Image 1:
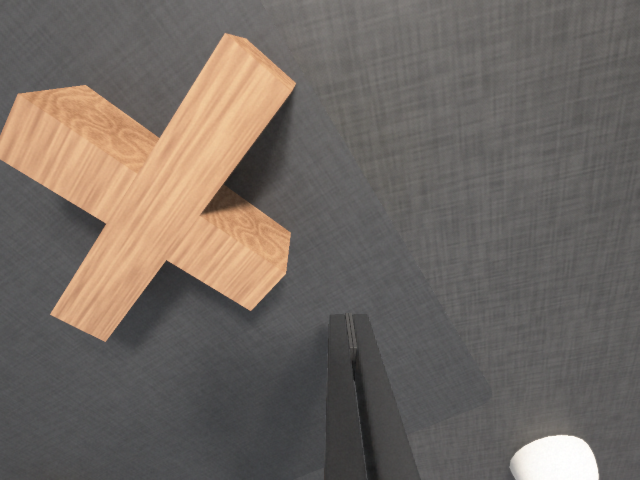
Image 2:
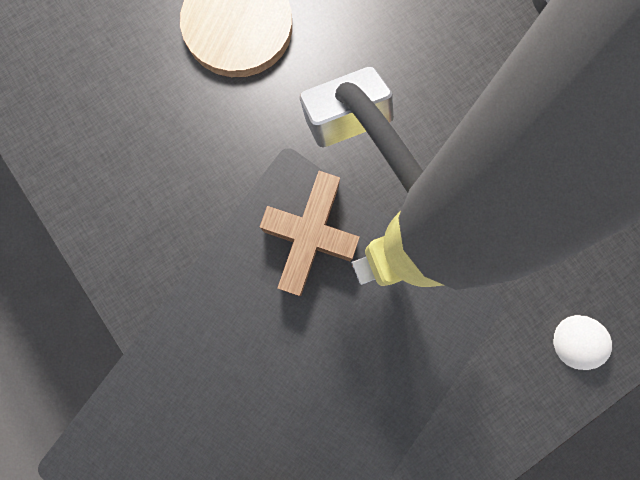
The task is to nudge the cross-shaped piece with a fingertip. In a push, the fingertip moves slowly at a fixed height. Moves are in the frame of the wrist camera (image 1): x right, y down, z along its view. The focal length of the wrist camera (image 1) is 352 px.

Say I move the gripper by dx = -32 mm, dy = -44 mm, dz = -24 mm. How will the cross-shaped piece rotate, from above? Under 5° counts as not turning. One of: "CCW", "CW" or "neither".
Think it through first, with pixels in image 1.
The push goes from (347, 329) to (260, 221).
In image 1, it goes mostly up.
The center of mass is at (170, 201). Projected to the push's height, it's at (161, 210).
The push's line passes right of the center of mass.
Pushing up, right of the center of mass, turns it counterclockwise.
Answer: CCW
